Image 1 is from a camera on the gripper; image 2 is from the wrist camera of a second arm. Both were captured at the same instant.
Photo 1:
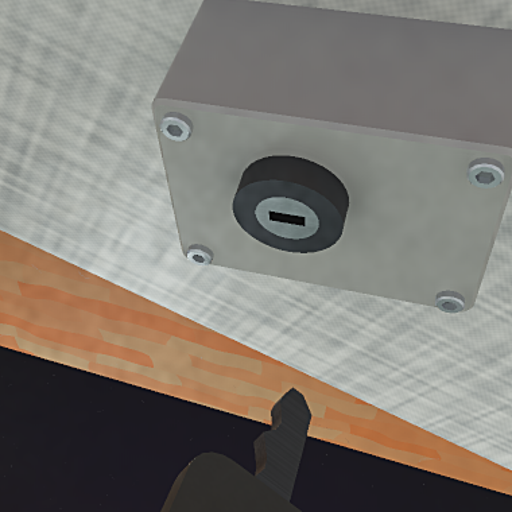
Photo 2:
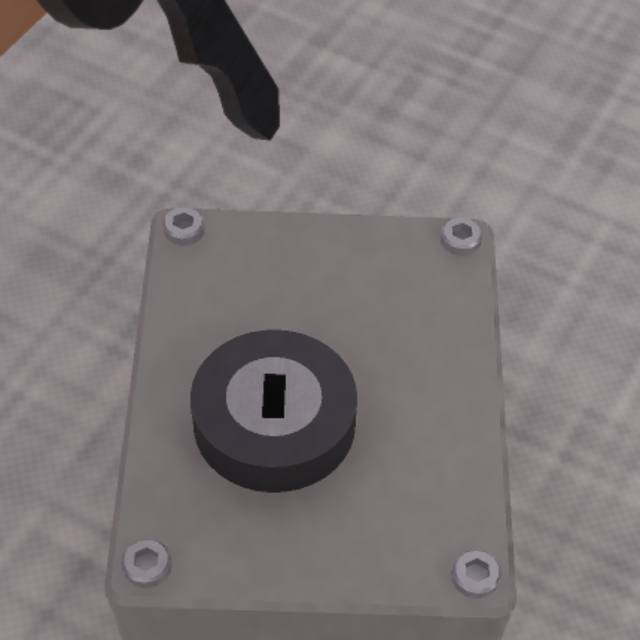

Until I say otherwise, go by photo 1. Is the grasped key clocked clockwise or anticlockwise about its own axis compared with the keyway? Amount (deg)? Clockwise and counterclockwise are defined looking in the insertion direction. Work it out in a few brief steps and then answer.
Across its tip, its midline runs from (288, 391) to (298, 399)
Matched to the keyway, that would run from (287, 394) to (299, 397)
So it's rolled about 31° clockwise
Answer: Clockwise, 31°

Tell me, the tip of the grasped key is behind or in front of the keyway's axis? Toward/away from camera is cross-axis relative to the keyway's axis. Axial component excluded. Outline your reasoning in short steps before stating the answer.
Photo 1: tip at (293, 395), keyway at (287, 218)
Photo 2: tip at (266, 132), keyway at (274, 396)
Let g be the gap along the axis, d the offset away from photo 1's camera, and s the offset to the right in photo 1
s ≈ 9.4 mm
In photo 1 it looks 28.0 mm out along the axis: 0.8 g + 0.6 d - 0.02 s = 28.0
In photo 2 it looks -0.2 mm across the axis (right is positive): 0.98 d + 0.22 s = -0.2
Solving: g = 37.0 mm, d = -2.3 mm
Answer: In front

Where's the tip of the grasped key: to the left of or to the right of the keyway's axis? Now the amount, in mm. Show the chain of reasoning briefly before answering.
Tip at (293, 395), keyway at (287, 218)
Gap along the axis ≈ 37.0 mm
Pushed straight in, it lands at (334, 224)
Its miss has a component of 47.4 px to the right
Scale that way ≈ 5.05 px/mm
Offset = 47.4 / 5.05 = 9.4 mm
Answer: Right, 9.4 mm

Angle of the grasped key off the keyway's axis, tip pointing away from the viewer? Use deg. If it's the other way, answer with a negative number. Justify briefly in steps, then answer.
If it were straight, the grasped key would be seen about 66° from end-on
It's seen about 39° from end-on
Its rear end leans 66 - 39 = 27° toward the viewer, so its tip points away from the viewer
Answer: 27
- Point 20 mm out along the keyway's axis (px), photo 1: (262, 301)
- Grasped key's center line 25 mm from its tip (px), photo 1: (258, 509)
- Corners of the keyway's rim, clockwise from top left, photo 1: (268, 210), (304, 216), (304, 226), (269, 220)
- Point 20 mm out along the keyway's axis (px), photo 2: (271, 299)
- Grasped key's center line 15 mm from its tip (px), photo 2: (197, 24)
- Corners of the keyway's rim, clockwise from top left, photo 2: (264, 373), (286, 374), (284, 418), (261, 418)
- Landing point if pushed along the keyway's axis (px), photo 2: (271, 339)

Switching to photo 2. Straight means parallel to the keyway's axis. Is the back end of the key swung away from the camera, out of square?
Yes

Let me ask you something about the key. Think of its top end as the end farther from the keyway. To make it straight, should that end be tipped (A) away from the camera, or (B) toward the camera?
B
